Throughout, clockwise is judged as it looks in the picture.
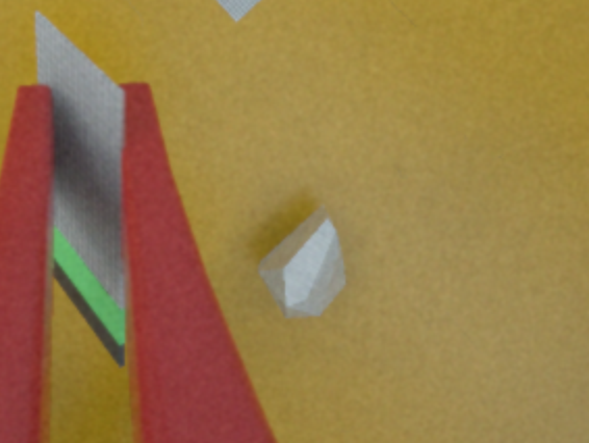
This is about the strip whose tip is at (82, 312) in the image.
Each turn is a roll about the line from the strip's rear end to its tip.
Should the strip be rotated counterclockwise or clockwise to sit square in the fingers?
Clockwise
